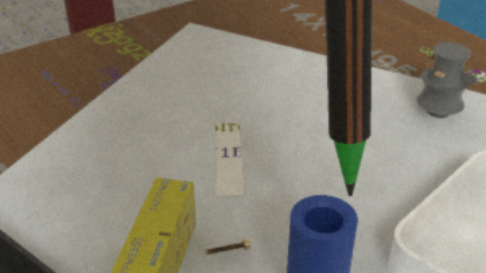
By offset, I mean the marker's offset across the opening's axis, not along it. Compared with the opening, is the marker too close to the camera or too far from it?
Too close

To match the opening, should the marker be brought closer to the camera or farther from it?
Farther

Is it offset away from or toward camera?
Toward

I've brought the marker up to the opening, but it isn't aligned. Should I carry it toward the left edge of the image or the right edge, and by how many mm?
The left edge, 9 mm

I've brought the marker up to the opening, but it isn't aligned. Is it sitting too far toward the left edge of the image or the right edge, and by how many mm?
The right edge, 9 mm

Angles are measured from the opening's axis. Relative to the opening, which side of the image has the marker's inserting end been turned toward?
Right

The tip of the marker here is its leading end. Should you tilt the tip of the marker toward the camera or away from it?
away

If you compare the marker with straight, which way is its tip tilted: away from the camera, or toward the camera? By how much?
Toward the camera, 6 degrees
